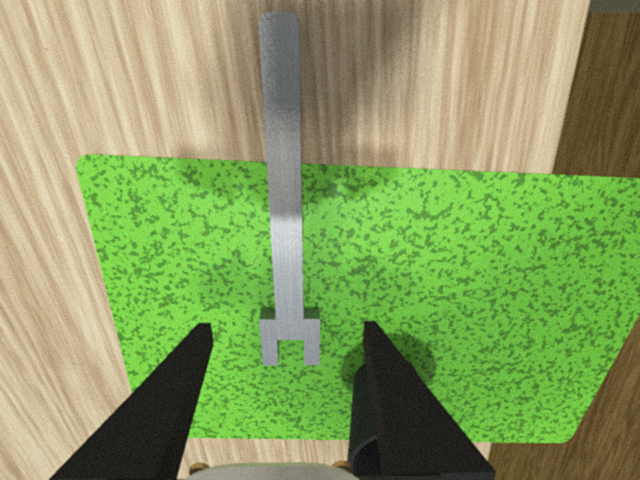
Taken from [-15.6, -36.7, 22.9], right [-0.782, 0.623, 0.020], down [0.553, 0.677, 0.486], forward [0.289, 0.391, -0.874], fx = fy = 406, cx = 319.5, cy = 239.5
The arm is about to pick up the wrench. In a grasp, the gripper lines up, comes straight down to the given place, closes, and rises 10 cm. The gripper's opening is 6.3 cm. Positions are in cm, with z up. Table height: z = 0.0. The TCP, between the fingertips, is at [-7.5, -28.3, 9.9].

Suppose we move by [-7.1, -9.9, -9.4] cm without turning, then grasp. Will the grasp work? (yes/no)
no

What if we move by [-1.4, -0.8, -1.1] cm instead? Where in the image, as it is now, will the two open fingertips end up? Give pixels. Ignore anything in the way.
[228, 285] and [376, 284]

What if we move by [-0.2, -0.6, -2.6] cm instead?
[217, 285] and [352, 284]
